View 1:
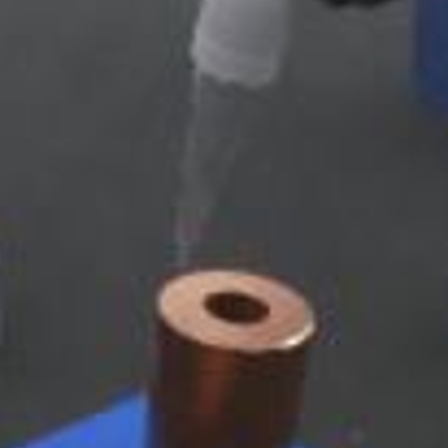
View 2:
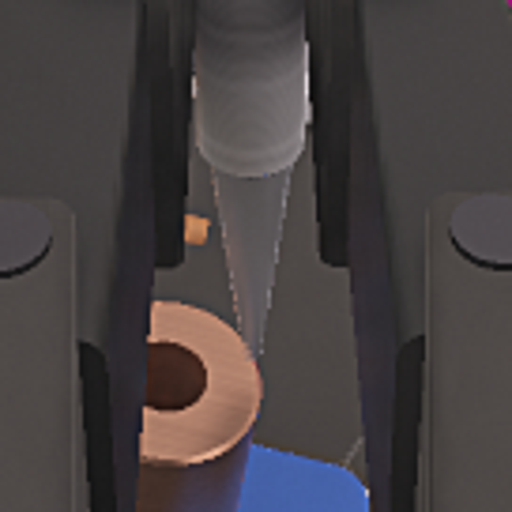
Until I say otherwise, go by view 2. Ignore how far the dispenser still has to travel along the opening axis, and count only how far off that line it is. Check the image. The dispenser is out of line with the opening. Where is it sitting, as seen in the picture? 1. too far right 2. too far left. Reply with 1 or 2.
1

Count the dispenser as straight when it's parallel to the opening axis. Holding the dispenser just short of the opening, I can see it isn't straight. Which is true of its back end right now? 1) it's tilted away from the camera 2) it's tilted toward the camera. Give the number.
2

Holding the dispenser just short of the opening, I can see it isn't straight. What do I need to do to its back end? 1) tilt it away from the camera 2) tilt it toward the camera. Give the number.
1

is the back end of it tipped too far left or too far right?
left

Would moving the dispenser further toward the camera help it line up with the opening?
Yes
